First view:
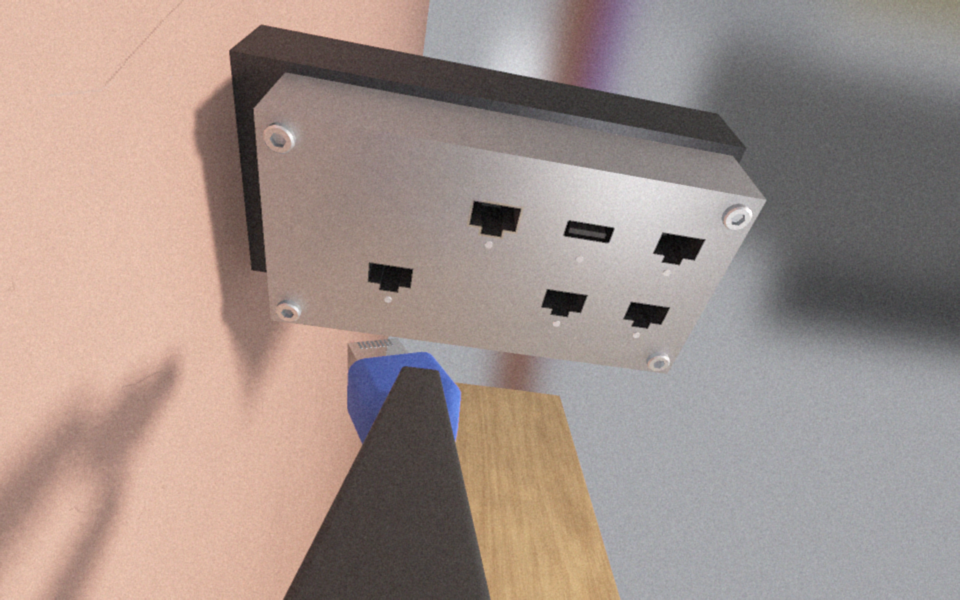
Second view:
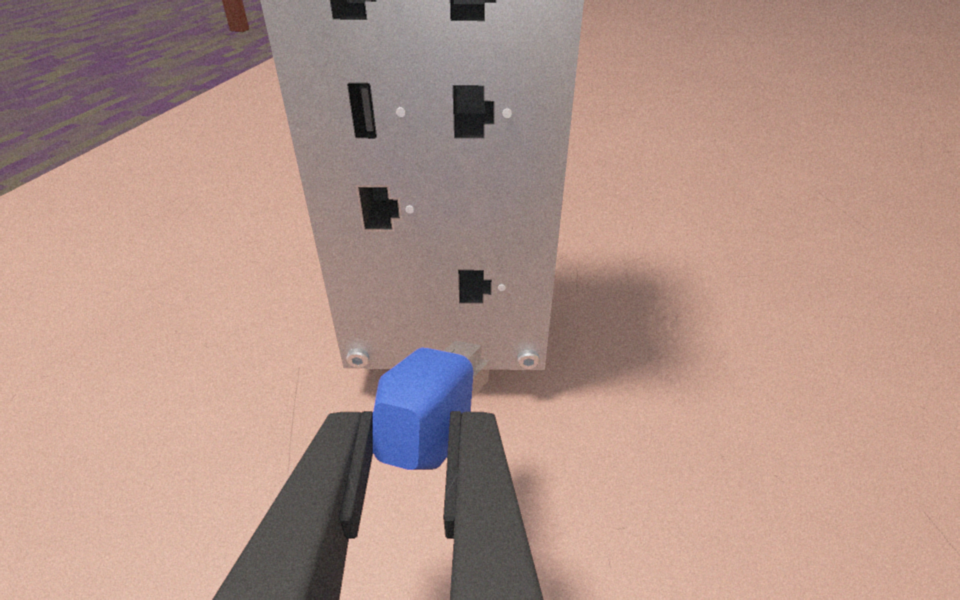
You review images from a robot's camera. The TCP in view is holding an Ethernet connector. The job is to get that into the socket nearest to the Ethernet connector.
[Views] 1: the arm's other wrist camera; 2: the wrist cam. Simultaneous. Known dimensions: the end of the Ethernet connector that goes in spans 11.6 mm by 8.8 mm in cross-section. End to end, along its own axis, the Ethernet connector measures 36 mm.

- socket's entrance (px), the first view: (390, 275)
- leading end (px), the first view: (372, 352)
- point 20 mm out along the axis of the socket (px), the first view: (379, 324)
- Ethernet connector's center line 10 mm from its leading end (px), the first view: (384, 372)
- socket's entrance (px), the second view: (471, 287)
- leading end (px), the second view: (467, 365)
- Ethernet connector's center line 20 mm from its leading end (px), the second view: (432, 400)
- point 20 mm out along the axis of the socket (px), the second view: (469, 336)
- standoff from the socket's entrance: 30 mm
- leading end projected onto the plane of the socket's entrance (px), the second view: (470, 287)
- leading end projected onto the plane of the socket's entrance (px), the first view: (390, 275)
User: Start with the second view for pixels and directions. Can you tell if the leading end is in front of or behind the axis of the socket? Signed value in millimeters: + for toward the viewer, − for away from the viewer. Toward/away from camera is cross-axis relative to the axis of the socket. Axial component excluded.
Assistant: 0
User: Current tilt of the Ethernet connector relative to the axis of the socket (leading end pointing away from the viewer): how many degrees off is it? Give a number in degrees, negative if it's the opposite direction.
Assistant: 23
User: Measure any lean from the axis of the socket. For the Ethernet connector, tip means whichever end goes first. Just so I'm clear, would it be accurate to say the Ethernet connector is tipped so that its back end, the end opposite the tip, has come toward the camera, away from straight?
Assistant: Yes
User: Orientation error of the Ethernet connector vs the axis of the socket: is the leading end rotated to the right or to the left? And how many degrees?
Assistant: 20 degrees right
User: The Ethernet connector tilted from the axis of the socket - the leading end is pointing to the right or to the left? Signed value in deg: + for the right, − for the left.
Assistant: 20
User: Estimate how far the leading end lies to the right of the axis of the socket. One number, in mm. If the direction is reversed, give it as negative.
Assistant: 0
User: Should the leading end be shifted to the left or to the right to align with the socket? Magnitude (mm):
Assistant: 0 mm
